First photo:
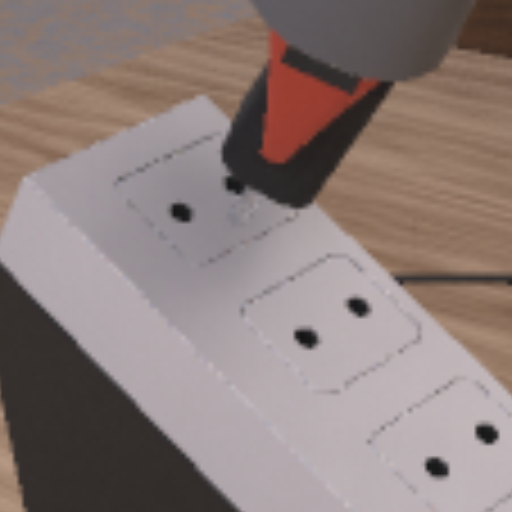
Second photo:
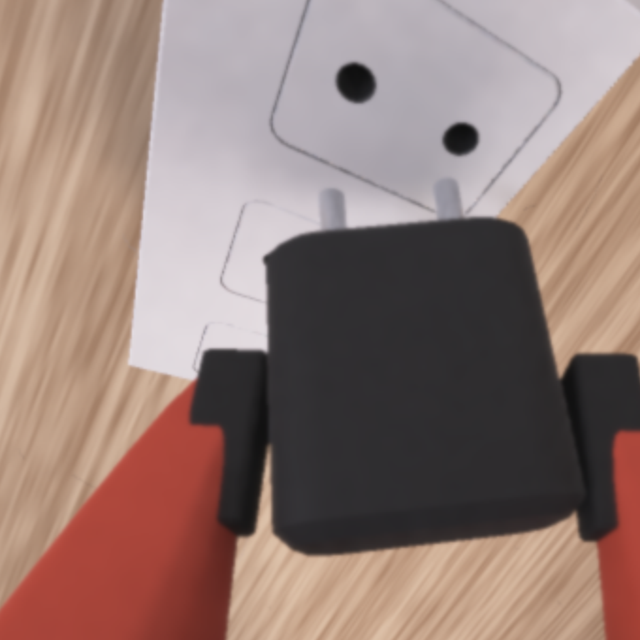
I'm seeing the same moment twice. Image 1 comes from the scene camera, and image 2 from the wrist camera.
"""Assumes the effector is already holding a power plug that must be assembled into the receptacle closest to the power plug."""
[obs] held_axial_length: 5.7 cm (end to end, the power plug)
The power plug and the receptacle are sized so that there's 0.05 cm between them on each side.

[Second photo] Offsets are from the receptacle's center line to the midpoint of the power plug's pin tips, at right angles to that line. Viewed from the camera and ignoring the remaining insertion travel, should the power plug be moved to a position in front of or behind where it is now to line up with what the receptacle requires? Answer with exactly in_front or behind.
in_front

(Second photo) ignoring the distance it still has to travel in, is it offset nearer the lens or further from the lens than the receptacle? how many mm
further from the lens, 8 mm

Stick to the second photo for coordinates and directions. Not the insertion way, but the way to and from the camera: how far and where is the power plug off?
8 mm too far from the camera

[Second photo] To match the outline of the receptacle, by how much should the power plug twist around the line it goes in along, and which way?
Clockwise, 29°.

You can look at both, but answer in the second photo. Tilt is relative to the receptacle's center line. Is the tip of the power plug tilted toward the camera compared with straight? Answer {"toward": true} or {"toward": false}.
{"toward": true}

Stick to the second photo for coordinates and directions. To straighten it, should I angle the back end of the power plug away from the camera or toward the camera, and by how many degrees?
Toward the camera, 6 degrees

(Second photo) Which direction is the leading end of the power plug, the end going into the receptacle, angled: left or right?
left

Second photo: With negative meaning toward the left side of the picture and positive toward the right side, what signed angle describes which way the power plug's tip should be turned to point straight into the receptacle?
+8°

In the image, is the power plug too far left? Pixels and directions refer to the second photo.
Yes

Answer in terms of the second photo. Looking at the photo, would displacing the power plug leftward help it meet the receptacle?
No

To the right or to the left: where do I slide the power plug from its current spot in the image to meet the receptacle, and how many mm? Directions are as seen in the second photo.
To the right, 3 mm
